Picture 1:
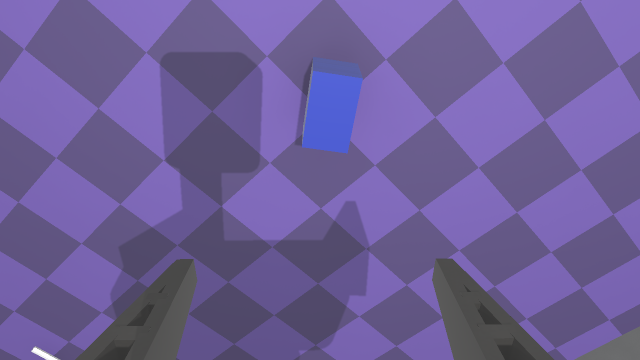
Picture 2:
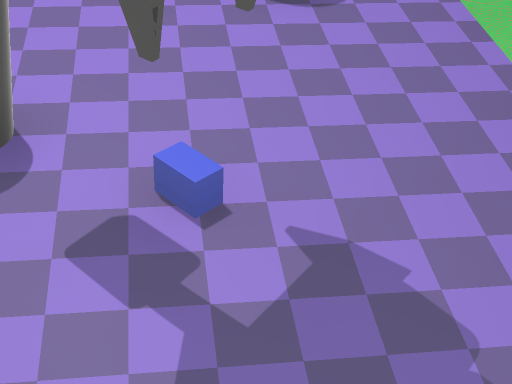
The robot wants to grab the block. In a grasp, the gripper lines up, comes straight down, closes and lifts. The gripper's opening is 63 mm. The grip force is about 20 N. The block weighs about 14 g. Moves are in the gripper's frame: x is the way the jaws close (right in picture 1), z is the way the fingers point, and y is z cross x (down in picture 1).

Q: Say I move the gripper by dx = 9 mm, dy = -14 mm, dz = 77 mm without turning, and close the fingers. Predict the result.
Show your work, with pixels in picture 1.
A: Open fingertips: [260, 116] and [415, 116]
Their height above the table: 28 mm
Way in: clear.
Between the pads: nothing. They close 4 mm short of it.
Answer: The fingers miss it, and close on air.
